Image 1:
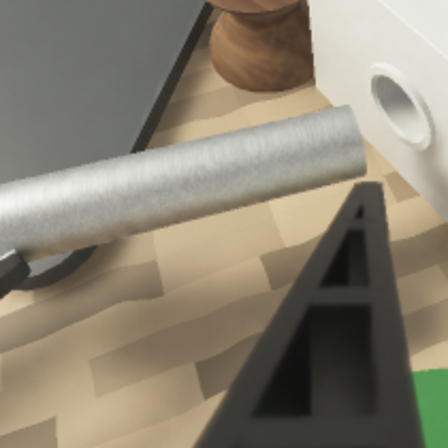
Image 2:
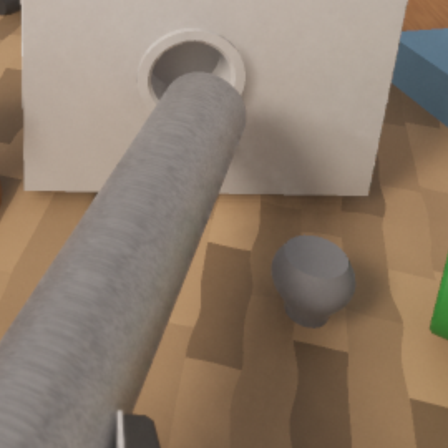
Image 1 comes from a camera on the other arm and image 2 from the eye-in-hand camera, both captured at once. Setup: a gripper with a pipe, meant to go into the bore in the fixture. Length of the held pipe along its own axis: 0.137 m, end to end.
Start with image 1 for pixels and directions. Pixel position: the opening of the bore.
[396, 108]
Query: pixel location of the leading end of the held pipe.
[355, 140]
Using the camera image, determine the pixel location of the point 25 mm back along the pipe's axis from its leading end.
[284, 157]
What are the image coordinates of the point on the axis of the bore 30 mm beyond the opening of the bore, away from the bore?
[329, 155]
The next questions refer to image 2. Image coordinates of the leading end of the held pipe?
[204, 110]
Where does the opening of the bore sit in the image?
[191, 80]
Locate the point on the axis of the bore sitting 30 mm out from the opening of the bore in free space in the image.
[206, 129]
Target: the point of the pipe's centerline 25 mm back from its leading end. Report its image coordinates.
[181, 153]
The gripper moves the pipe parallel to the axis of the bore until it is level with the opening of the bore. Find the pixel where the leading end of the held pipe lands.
[194, 80]
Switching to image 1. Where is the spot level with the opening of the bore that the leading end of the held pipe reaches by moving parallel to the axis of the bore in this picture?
[398, 110]
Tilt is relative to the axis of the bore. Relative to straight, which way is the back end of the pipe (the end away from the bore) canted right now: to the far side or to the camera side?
Far side
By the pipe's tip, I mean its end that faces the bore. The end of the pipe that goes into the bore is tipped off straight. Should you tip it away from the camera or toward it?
away
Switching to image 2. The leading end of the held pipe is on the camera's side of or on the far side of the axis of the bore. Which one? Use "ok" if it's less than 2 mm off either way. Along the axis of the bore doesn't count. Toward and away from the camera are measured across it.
ok
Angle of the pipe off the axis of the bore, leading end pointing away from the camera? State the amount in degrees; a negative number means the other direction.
9
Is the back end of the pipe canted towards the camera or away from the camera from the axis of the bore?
Towards
